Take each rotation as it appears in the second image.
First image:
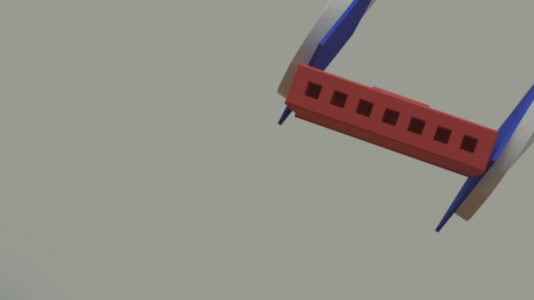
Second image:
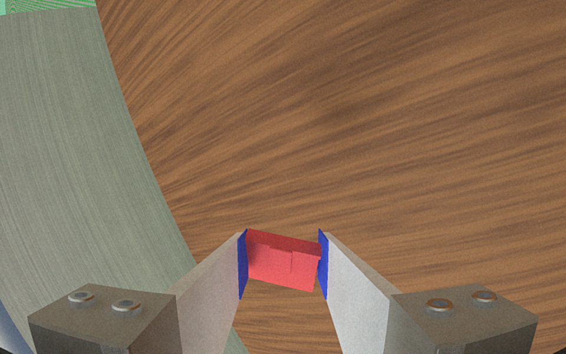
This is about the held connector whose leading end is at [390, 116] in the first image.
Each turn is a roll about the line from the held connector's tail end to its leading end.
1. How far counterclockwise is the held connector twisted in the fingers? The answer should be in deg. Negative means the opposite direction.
-15
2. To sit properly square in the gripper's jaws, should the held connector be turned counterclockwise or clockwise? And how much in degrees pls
counterclockwise, 15 degrees
